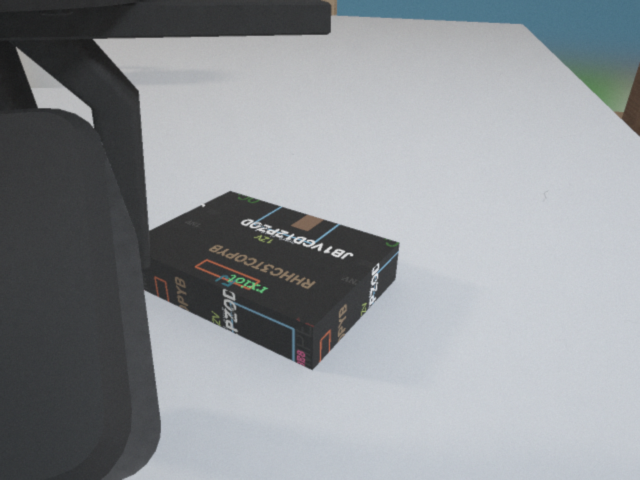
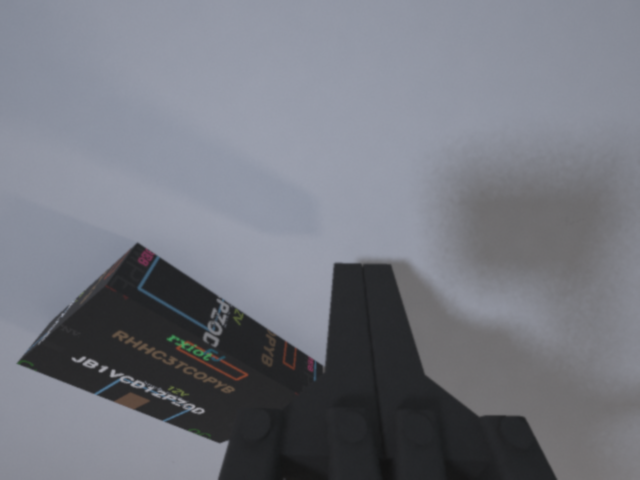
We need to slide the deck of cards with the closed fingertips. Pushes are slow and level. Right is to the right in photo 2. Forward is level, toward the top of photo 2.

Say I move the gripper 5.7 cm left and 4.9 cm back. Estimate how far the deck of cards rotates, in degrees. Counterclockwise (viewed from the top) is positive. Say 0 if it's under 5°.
0

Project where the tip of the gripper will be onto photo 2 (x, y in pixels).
(197, 370)

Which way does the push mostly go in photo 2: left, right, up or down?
left

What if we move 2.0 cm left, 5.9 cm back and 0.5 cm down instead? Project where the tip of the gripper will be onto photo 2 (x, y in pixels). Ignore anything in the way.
(297, 373)
